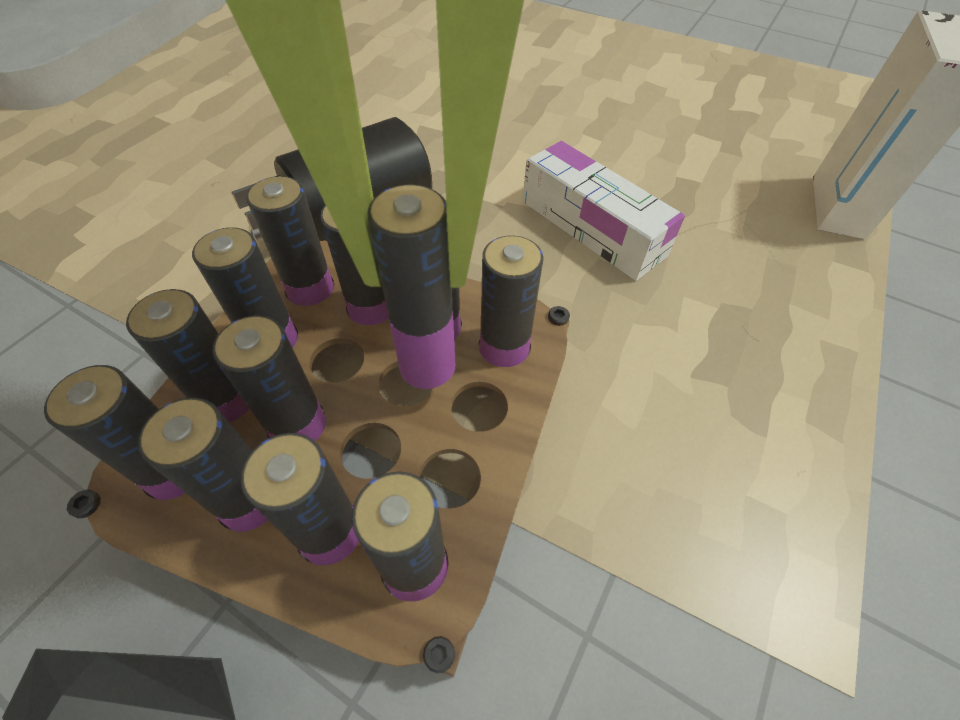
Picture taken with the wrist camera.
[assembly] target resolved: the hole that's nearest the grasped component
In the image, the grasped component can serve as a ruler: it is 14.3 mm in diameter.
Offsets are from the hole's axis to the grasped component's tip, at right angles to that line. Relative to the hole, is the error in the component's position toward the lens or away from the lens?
Toward the lens

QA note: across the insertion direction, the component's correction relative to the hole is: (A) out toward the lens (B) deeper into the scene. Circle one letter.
B

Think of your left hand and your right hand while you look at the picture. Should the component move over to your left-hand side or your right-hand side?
It should move over to the left-hand side.

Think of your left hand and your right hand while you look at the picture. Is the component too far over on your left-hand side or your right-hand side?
It's too far over on the right-hand side.
